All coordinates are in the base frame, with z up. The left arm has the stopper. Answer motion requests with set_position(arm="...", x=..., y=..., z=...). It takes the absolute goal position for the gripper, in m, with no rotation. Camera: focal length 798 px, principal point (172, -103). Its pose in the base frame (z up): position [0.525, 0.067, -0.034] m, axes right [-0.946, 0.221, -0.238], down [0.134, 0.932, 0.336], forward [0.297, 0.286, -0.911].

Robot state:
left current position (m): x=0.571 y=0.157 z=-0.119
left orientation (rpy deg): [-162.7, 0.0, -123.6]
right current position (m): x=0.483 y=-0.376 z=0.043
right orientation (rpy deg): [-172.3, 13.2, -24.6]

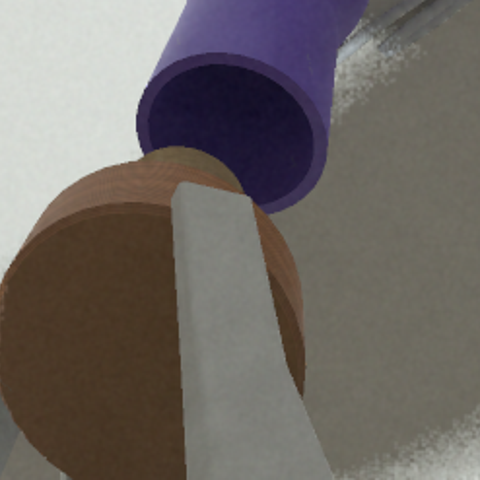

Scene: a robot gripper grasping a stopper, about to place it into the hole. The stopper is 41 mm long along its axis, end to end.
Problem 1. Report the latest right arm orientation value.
[-172.3, 13.2, -24.6]
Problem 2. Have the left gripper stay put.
set_position(arm="left", x=0.571, y=0.157, z=-0.119)
